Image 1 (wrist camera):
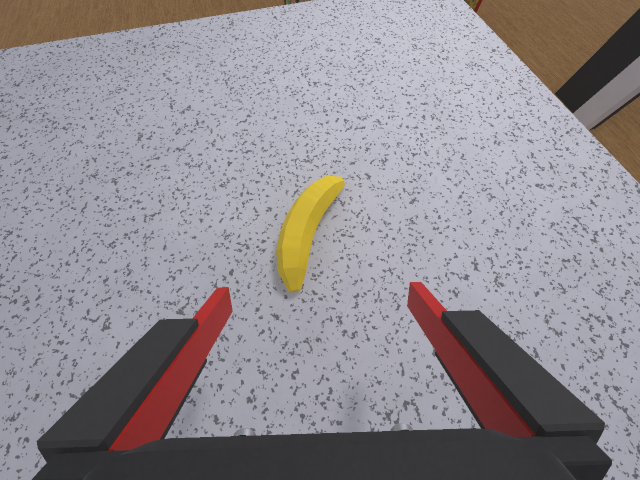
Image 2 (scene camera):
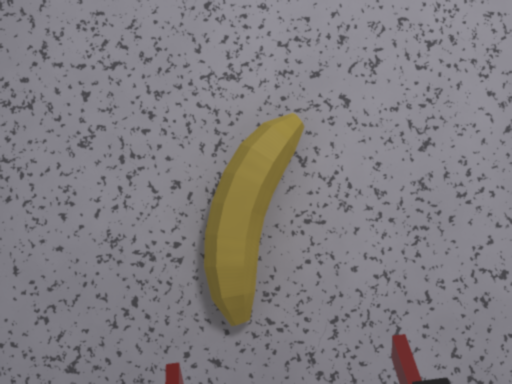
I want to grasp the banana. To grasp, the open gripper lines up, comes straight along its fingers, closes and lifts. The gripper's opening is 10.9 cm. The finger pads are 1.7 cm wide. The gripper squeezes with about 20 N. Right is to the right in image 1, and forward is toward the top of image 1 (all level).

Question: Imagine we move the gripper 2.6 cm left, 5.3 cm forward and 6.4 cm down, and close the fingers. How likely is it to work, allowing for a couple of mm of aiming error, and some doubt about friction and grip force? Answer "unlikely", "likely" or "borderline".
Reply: borderline
